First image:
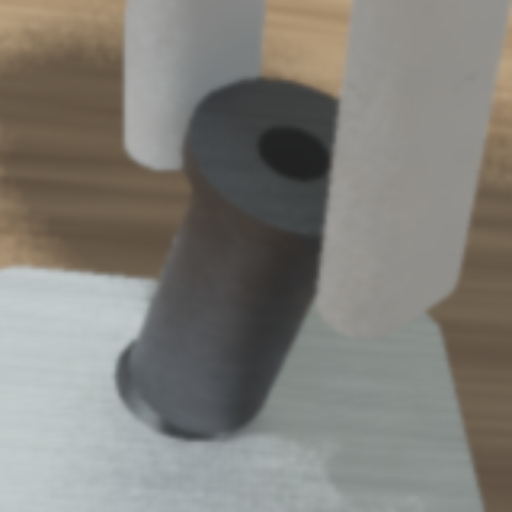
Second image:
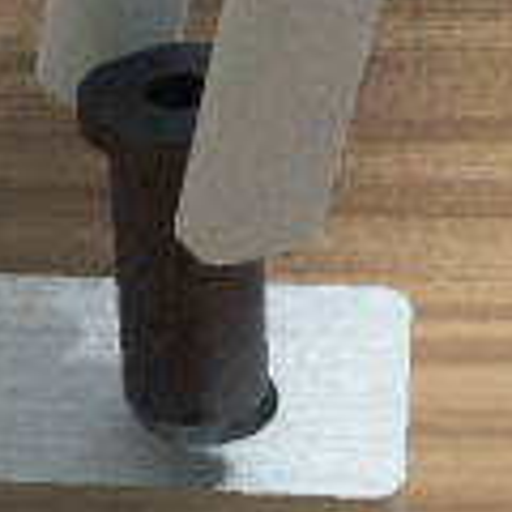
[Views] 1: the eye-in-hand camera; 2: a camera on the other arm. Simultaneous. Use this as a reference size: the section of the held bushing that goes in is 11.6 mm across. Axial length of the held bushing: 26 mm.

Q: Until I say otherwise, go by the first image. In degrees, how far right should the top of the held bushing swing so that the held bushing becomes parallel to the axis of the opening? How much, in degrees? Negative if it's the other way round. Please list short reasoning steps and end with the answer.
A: Tip at (199, 374)
20 mm back along its center line: (270, 208)
If it were straight, that would be at (261, 199)
The difference has a component of 11.2 px right
At about 13.59 px/mm, that's 11.2 / 13.59 = 0.8 mm
Its top leans asin(0.8 / 20) = 2° that way, so its tip points left
Final answer: -2
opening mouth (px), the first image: (185, 384)
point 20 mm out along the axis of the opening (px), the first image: (246, 210)
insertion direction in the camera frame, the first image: [-0.24, 0.73, 0.63]
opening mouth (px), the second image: (205, 400)
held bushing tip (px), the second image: (195, 384)
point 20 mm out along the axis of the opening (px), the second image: (202, 186)
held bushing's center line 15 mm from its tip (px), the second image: (188, 220)
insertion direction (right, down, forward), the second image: [0.03, 0.76, 0.65]
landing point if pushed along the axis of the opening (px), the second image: (195, 398)
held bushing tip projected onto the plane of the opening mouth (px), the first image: (195, 386)
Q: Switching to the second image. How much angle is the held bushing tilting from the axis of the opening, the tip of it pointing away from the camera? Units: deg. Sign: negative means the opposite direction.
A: -3
